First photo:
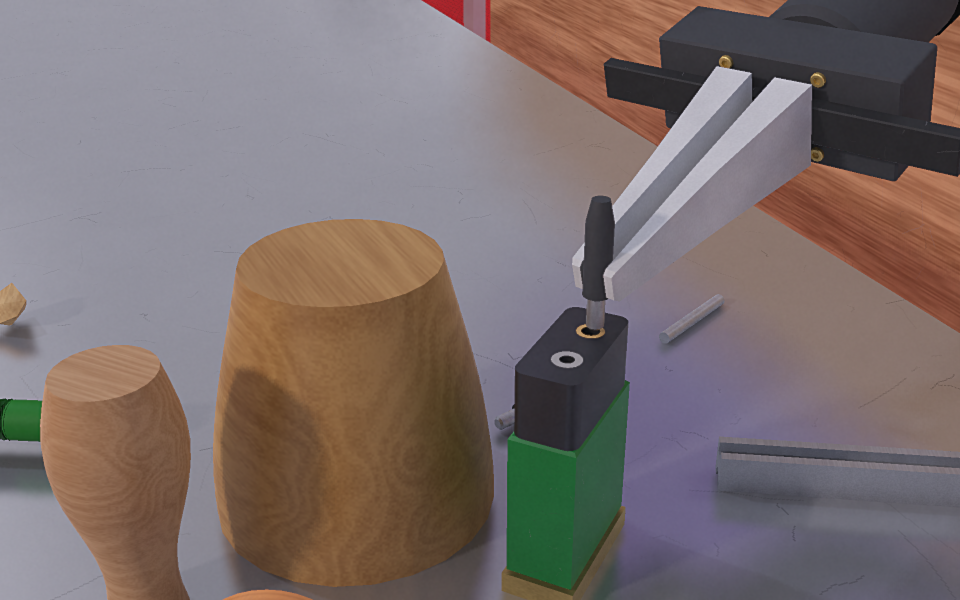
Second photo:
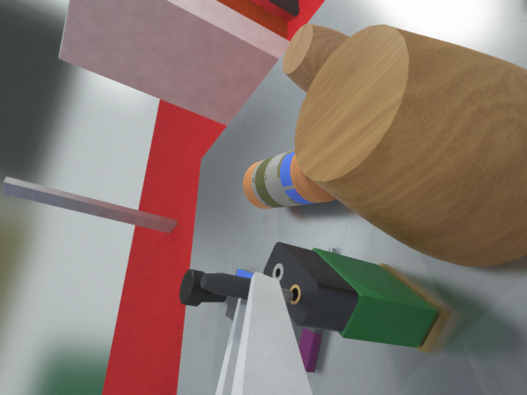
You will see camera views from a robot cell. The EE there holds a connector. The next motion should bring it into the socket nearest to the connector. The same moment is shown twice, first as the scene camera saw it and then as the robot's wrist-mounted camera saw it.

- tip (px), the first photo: (594, 327)
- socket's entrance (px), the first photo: (590, 331)
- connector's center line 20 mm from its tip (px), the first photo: (597, 267)
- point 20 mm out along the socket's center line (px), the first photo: (593, 271)
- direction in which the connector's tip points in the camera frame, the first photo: [0.00, 0.89, 0.45]
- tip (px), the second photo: (290, 296)
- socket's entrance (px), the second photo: (294, 294)
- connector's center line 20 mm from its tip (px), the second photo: (251, 289)
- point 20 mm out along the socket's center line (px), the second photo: (255, 287)
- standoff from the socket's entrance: 1.5 mm
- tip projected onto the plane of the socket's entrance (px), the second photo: (293, 297)
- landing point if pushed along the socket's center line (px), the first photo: (594, 331)
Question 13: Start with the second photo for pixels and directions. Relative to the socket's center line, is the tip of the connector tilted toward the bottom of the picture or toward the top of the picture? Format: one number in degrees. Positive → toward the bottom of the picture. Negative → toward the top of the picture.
0
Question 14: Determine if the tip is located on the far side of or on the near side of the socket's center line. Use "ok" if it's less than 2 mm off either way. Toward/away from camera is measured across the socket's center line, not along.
ok
